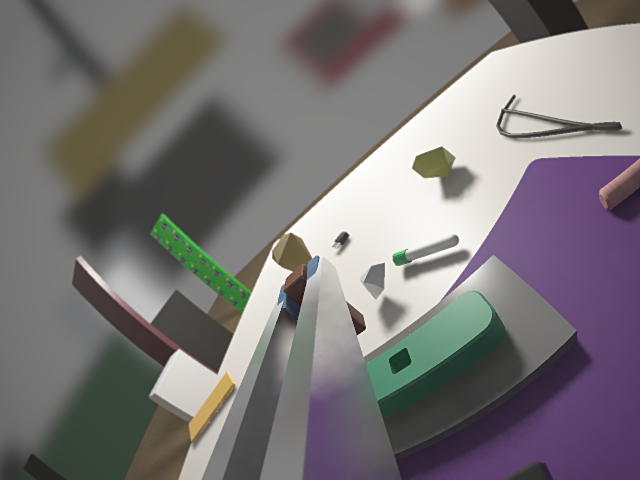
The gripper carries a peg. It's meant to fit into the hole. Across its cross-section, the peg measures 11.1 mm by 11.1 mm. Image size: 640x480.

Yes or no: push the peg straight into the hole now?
Yes. It's lined up and straight, so slide it straight in.
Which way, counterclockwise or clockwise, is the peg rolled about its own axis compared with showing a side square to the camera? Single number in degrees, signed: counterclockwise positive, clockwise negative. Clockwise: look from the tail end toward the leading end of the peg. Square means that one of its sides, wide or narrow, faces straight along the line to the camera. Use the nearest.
-26
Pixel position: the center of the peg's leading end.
[356, 328]
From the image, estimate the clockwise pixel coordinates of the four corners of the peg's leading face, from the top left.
[347, 327], [362, 315], [366, 329], [349, 341]
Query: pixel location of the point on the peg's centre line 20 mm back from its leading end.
[325, 304]
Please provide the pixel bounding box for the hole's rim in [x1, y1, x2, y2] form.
[388, 346, 412, 375]
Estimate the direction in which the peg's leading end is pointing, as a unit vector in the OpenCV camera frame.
[0.70, 0.67, 0.26]
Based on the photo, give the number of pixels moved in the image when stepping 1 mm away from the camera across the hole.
1.3
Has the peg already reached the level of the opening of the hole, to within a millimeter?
No
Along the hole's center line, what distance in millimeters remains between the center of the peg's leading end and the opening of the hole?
36.4 mm
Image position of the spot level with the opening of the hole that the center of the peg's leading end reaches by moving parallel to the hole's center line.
[399, 360]
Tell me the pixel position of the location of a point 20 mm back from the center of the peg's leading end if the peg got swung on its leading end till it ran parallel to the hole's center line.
[325, 304]
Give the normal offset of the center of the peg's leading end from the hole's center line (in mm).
0.1 mm
